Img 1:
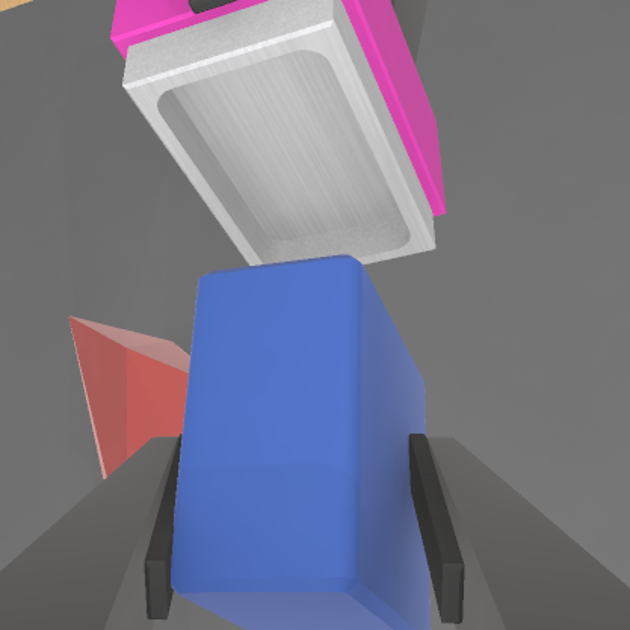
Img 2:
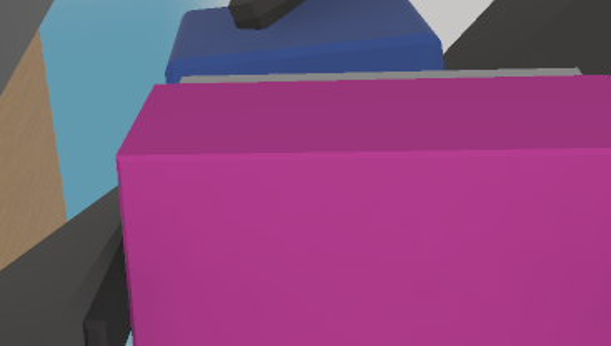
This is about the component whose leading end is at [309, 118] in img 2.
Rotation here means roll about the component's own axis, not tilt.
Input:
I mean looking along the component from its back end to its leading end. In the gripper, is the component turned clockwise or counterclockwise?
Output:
Counterclockwise
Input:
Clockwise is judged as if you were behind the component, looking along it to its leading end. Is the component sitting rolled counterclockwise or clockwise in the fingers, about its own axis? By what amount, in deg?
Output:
Counterclockwise, 18 deg
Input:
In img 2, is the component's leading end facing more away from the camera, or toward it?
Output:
Toward
